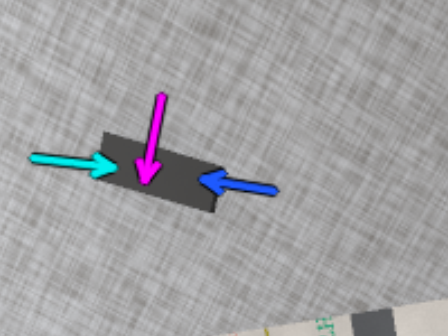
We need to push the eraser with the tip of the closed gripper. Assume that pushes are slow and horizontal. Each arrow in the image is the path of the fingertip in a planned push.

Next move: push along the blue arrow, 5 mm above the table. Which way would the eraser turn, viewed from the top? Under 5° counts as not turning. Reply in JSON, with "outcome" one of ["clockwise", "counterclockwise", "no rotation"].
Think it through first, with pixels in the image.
The push goes from (274, 191) to (203, 179).
In the image, it goes mostly left.
The center of mass is at (160, 173).
The push's line passes through the center of mass.
Pushing left, through the center of mass, slides it with almost no turn.
Answer: {"outcome": "no rotation"}
